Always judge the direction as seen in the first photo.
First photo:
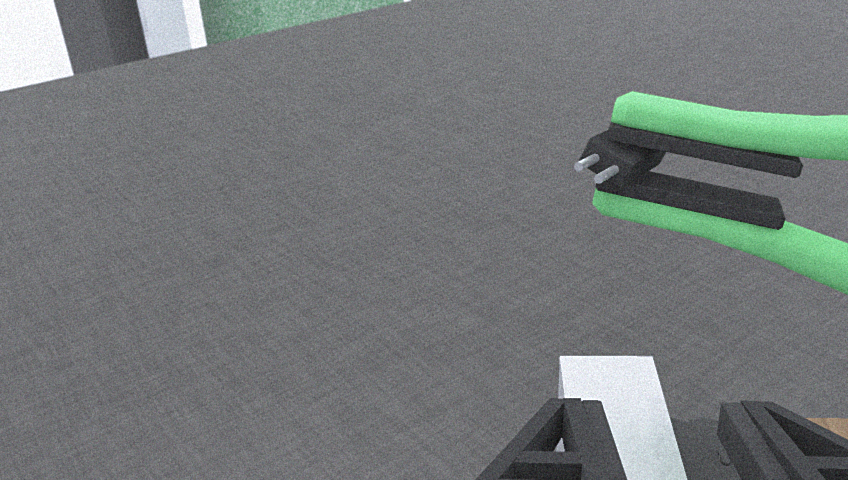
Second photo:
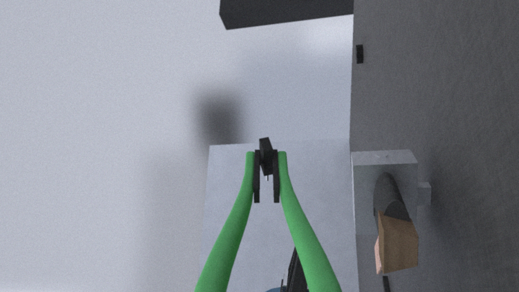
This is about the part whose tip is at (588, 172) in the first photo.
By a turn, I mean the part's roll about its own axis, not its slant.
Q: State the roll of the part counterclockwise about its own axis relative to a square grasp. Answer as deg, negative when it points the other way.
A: -14
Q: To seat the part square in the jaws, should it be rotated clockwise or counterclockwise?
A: Counterclockwise
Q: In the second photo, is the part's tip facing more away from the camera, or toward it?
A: Away
